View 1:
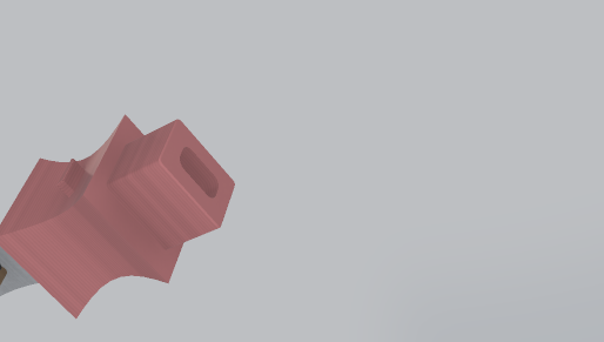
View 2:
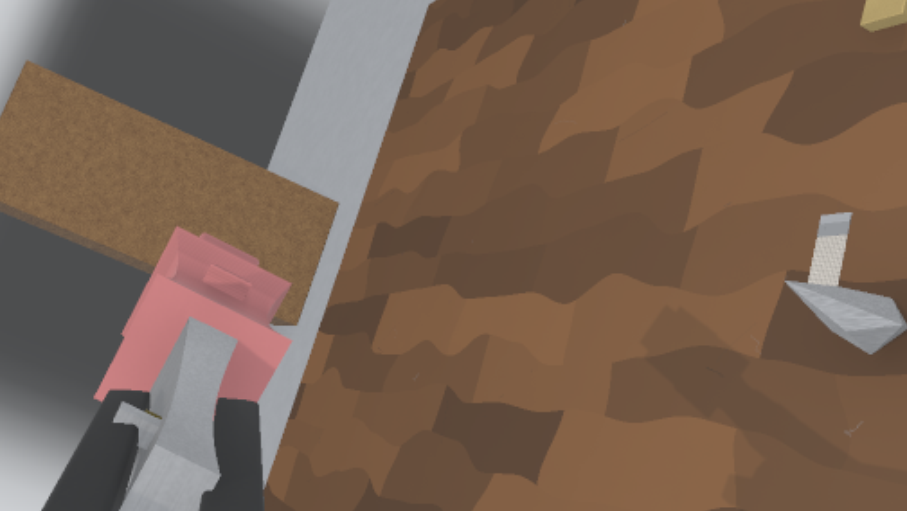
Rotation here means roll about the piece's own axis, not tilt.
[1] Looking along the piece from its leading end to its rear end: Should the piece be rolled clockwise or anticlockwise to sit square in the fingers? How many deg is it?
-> clockwise, 23°

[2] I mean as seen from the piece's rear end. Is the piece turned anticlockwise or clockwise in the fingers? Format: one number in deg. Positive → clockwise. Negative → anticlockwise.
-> +23

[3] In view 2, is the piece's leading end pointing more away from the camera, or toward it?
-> away

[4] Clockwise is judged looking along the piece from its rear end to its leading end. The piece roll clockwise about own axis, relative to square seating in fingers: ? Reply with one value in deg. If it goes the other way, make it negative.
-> +23

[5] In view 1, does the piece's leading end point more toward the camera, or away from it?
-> toward
